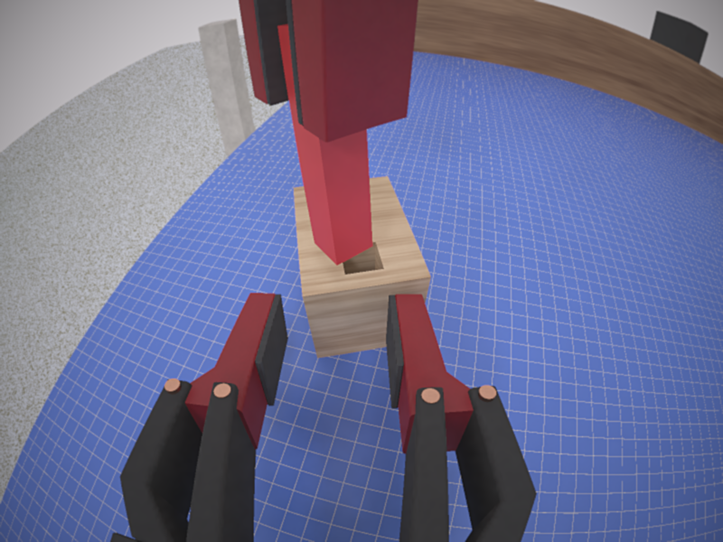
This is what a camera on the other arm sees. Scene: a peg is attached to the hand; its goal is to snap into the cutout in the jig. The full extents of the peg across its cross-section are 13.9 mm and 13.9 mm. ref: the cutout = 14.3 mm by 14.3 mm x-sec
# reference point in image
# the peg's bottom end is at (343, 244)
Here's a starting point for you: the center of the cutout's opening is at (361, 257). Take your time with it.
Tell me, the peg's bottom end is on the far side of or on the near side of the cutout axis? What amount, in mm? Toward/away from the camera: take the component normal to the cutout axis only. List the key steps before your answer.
Lower end at (343, 244), cutout at (361, 257)
Gap along the axis ≈ 14.5 mm
Pushed straight in, it lands at (344, 273)
Its miss has a component of 15.1 px to the near side
Scale that way ≈ 2.02 px/mm
Offset = 15.1 / 2.02 = 7.5 mm
Final answer: near side, 7.5 mm

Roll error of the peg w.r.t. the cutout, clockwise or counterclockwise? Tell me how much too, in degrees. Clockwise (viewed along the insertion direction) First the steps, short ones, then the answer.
Across its lower end, its midline runs from (325, 253) to (360, 235)
Matched to the cutout, that would run from (322, 248) to (363, 241)
So it's rolled about 26° counterclockwise
Final answer: counterclockwise, 26°

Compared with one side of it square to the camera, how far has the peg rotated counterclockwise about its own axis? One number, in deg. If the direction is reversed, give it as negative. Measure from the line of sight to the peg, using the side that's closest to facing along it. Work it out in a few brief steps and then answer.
Across its lower end, its midline runs from (325, 253) to (360, 235)
Square to the camera, that would run from (322, 247) to (364, 241)
So it's rolled about 29° counterclockwise
Final answer: +29

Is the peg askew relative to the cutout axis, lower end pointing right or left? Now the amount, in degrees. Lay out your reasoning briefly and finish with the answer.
Lower end at (343, 244)
30 mm back along its center line: (333, 163)
If it were straight, that would be at (338, 166)
The difference has a component of 4.9 px left
At about 3.65 px/mm, that's 4.9 / 3.65 = 1.3 mm
Its tail end leans asin(1.3 / 30) = 2° that way, so its lower end points right
Final answer: right, 2°

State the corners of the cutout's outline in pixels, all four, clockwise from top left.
(339, 247), (375, 242), (384, 268), (344, 274)

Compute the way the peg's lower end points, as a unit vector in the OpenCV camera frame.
[0.06, 0.70, 0.72]

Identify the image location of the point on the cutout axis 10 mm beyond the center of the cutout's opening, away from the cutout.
(360, 238)
